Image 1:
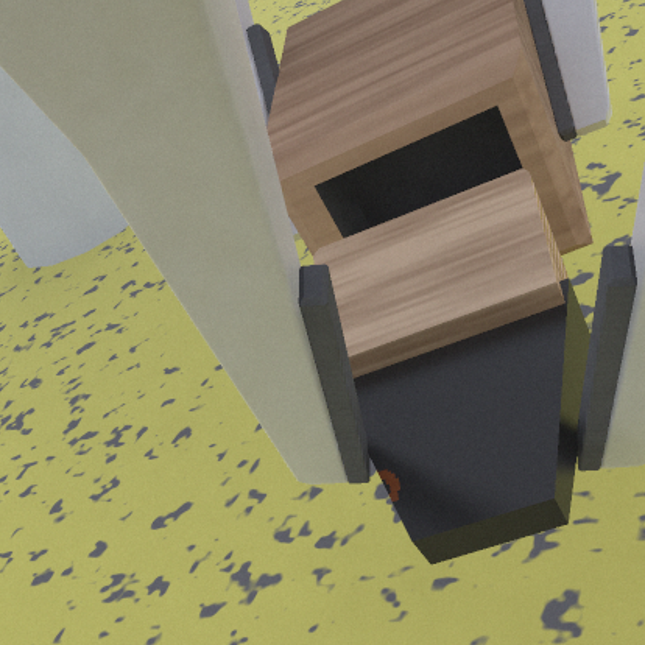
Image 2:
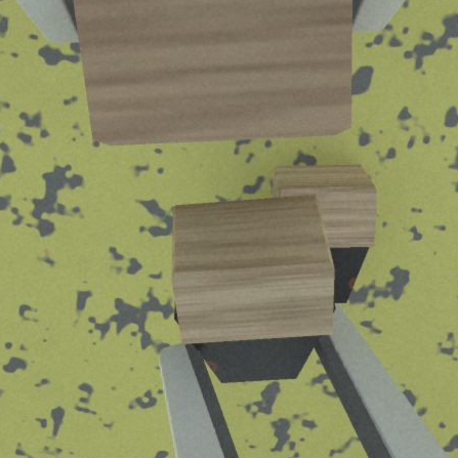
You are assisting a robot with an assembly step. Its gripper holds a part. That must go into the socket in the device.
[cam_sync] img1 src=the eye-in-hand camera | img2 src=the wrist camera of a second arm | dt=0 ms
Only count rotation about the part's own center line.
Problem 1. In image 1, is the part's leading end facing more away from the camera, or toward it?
away

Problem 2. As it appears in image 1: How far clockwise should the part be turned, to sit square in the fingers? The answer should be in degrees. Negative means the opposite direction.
18

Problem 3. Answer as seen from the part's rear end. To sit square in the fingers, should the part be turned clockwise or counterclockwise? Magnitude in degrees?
clockwise, 18°

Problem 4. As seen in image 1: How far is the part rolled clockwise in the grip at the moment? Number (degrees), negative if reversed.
-18
